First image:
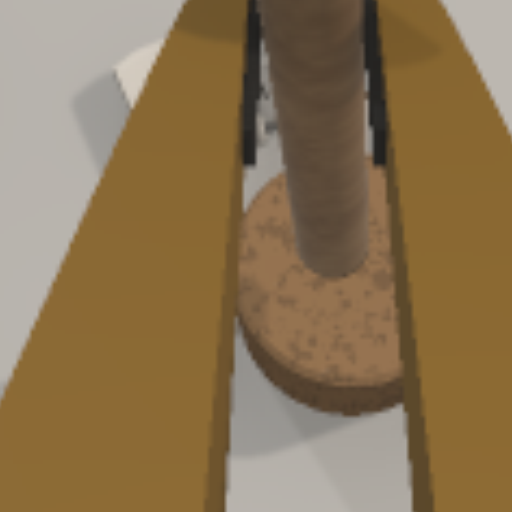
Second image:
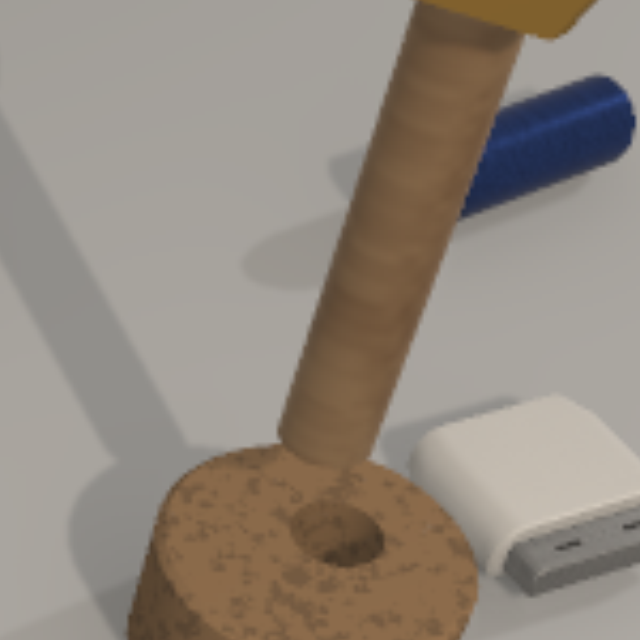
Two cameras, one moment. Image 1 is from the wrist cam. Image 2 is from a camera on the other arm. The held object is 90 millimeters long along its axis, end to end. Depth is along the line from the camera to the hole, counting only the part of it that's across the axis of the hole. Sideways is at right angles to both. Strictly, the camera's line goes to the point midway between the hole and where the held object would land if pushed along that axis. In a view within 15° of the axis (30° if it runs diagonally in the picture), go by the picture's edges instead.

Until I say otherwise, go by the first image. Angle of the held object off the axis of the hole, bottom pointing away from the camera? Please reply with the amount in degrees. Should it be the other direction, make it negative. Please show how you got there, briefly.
Bottom at [332, 242]
50 mm back along its center line: [320, 108]
If it were straight, that would be at [334, 111]
The difference has a component of 2.6 px further from the camera
At about 6.21 px/mm, that's 2.6 / 6.21 = 0.4 mm
Its top leans asin(0.4 / 50) = 0° that way
=> 0
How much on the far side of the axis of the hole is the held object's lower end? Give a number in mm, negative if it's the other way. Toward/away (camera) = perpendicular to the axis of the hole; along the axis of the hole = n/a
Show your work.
The first image: bottom at [332, 242], hole at [333, 244]
The second image: bottom at [325, 437], hole at [336, 533]
Let g be the gap along the axis, d the offset away from the first image's camera, and s the offset to the right in the first image
s ≈ -0.2 mm
In the first image it looks 0.4 mm out along the axis: 0.36 g + 0.93 d = 0.4
In the second image it looks 11.9 mm out along the axis: 0.76 g + 0.21 d - 0.62 s = 11.9
Solving: g = 17.2 mm, d = -6.2 mm
=> -6.2
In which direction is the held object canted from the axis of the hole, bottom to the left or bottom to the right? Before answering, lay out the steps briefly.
Bottom at [332, 242]
50 mm back along its center line: [320, 108]
If it were straight, that would be at [334, 111]
The difference has a component of 14.4 px to the left
At about 6.92 px/mm, that's 14.4 / 6.92 = 2.1 mm
Its top leans asin(2.1 / 50) = 2° that way, so its bottom points to the right
=> right
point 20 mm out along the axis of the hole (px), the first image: [334, 202]
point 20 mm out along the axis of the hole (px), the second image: [376, 426]
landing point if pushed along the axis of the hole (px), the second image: [293, 528]
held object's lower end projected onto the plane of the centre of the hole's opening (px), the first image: [332, 276]
